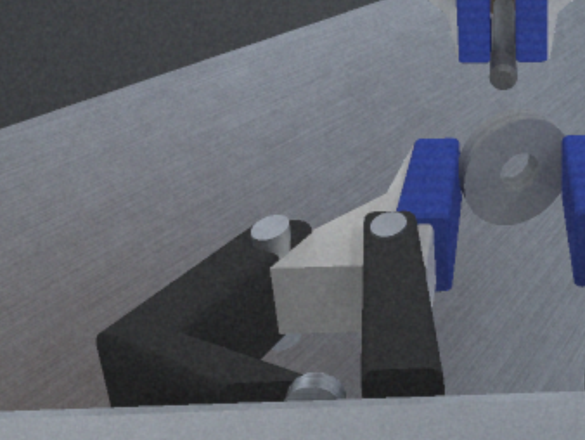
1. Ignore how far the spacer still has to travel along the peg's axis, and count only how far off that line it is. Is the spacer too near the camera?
Yes

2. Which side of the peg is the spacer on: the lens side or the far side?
the lens side

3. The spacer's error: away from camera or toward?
Toward the camera.

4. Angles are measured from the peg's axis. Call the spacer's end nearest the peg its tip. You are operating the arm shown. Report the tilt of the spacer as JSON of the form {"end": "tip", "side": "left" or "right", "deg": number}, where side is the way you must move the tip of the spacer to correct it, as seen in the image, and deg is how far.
{"end": "tip", "side": "right", "deg": 21}

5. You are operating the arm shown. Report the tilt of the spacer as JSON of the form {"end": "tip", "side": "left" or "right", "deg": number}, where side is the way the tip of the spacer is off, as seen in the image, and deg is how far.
{"end": "tip", "side": "left", "deg": 21}

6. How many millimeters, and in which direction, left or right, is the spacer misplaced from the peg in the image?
1.3 mm, right

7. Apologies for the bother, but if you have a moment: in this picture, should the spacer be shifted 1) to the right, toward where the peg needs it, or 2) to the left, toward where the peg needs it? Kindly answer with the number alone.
2
